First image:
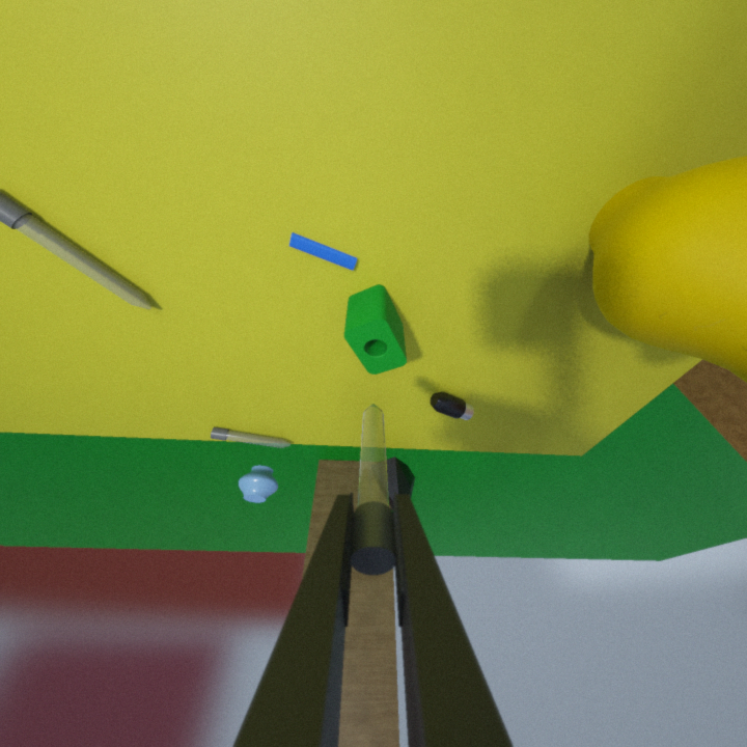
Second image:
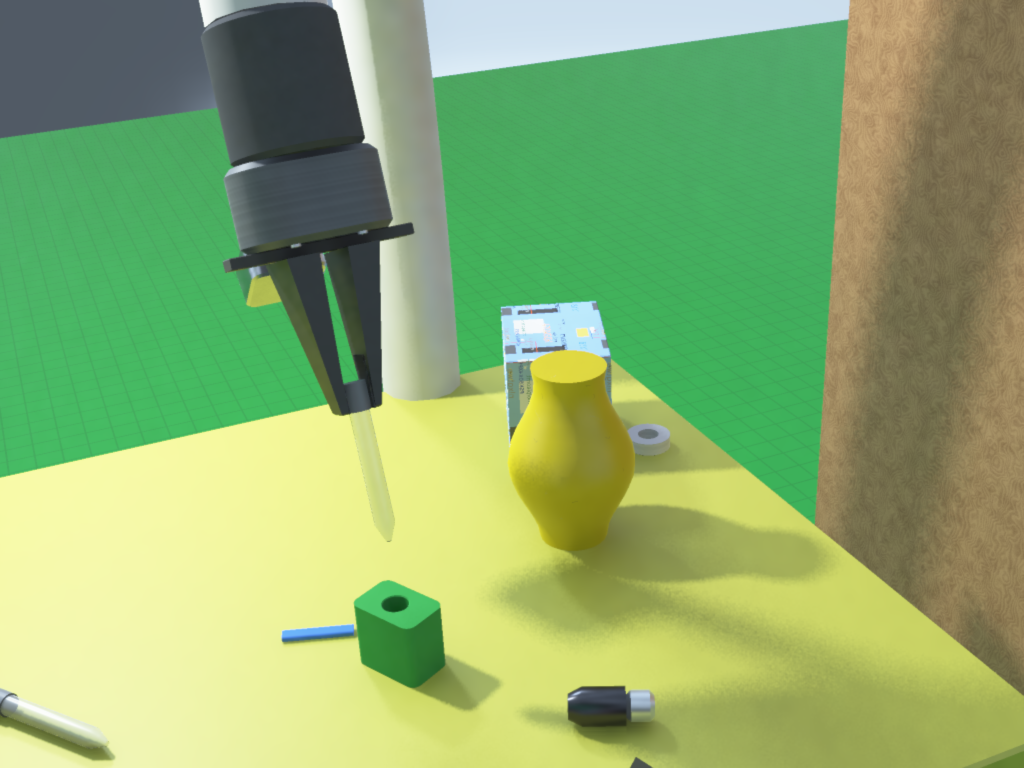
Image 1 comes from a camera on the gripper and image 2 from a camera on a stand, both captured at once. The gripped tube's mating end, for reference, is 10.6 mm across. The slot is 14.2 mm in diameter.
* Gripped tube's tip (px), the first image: x=373, y=405
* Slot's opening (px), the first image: x=375, y=348
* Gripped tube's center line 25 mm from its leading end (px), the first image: x=373, y=434
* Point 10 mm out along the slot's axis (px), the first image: x=375, y=359
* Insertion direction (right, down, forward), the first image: [0.01, -0.73, 0.68]
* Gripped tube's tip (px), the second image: x=389, y=541
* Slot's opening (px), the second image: x=395, y=603
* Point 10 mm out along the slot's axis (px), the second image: x=393, y=587
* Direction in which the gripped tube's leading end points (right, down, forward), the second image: [0.21, 0.97, 0.10]
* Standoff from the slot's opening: 41 mm
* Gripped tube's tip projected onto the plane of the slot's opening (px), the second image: x=396, y=608
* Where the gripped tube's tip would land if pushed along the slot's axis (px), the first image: x=373, y=353
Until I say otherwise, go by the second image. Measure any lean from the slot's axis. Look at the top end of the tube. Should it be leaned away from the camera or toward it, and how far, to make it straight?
Toward the camera, 20.9 degrees
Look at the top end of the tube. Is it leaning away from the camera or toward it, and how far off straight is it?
Away from the camera, 20.9 degrees
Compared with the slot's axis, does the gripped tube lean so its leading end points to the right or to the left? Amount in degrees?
Right, 6.7°
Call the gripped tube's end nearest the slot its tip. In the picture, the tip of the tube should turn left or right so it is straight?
left
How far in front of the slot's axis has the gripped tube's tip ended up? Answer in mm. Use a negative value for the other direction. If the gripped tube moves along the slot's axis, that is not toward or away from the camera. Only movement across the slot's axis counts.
4
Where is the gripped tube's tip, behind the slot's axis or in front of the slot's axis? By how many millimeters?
In front, 4 mm
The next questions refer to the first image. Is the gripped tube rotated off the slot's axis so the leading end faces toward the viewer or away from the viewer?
Away
